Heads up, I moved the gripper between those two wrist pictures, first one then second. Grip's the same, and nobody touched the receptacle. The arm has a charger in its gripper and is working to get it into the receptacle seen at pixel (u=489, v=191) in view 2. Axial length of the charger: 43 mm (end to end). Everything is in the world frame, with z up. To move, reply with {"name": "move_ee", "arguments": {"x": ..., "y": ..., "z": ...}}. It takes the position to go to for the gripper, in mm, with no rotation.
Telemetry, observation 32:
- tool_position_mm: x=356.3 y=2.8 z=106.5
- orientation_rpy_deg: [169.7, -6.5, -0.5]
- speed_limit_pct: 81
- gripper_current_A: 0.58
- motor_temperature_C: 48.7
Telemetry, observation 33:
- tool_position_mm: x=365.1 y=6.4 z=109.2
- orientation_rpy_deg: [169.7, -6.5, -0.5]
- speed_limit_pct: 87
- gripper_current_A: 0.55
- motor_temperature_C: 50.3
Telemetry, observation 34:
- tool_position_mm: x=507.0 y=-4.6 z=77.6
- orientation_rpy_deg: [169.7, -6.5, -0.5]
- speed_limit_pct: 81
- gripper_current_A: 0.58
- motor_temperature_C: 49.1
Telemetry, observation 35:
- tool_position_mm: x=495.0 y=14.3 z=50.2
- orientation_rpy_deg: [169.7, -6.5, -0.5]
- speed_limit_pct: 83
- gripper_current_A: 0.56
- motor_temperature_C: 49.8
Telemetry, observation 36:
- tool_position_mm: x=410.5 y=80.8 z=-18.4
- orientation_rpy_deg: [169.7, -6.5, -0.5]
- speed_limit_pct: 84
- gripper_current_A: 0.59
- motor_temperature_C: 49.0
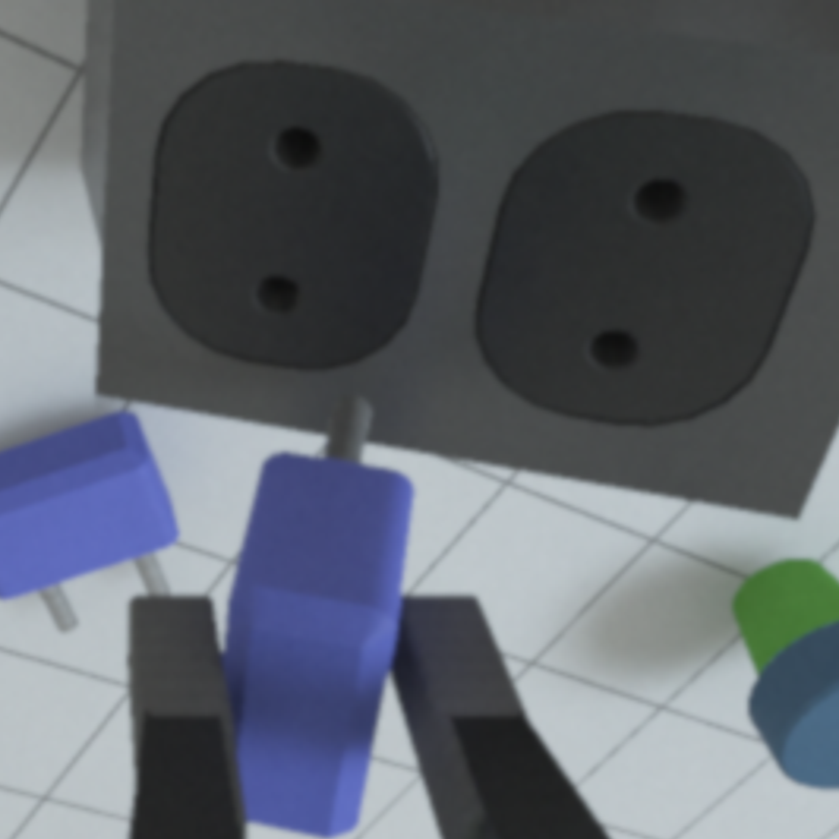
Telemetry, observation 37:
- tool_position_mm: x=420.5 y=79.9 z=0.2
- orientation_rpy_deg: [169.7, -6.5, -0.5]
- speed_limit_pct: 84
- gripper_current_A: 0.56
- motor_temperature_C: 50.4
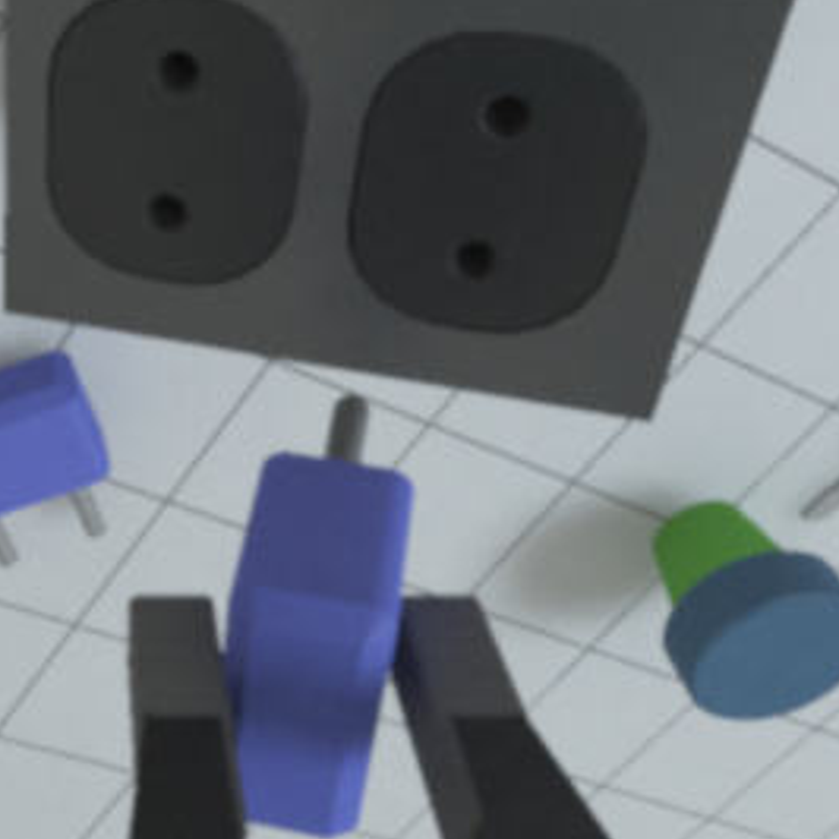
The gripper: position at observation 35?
x=495.0 y=14.3 z=50.2

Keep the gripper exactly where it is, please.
{"name": "move_ee", "arguments": {"x": 420.5, "y": 79.9, "z": 0.2}}
